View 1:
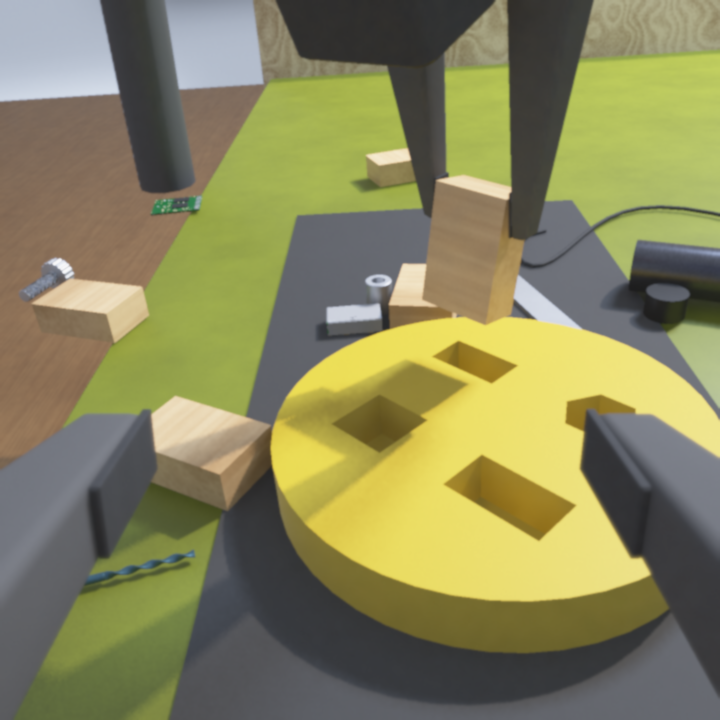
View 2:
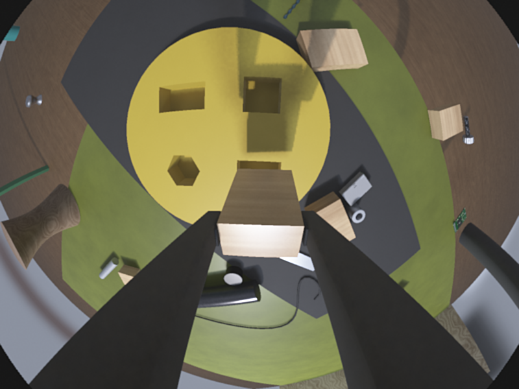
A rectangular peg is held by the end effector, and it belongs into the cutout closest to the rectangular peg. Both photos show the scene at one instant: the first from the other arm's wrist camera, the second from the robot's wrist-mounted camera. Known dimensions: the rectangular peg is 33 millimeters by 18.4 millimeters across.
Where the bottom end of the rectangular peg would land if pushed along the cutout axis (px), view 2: (263, 171)
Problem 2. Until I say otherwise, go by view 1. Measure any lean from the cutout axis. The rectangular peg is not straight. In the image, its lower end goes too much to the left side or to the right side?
left
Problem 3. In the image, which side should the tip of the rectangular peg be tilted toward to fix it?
Right
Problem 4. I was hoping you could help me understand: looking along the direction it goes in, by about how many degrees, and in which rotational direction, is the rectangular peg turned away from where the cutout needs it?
2.4° counterclockwise
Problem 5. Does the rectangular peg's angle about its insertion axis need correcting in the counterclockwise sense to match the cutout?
No.
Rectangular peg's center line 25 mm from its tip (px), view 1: (474, 250)
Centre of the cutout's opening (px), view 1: (474, 361)
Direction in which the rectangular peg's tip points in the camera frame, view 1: [-0.08, 0.89, 0.44]
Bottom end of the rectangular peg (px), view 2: (264, 182)
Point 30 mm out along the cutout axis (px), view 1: (475, 299)
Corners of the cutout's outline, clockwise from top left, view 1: (431, 356), (458, 340), (518, 365), (491, 384)
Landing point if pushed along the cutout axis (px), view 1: (465, 359)
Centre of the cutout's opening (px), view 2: (258, 173)
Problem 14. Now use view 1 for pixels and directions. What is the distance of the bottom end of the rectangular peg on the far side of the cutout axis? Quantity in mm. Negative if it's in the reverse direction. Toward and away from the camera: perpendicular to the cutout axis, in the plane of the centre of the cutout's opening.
1.4
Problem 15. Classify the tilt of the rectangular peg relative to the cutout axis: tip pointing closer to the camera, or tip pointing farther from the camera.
Closer
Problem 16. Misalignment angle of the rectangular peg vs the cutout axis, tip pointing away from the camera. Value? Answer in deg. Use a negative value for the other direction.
-5.9
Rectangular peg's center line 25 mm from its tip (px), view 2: (262, 205)
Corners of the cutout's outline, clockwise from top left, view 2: (236, 160), (281, 162), (279, 185), (236, 183)
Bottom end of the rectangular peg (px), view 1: (465, 307)
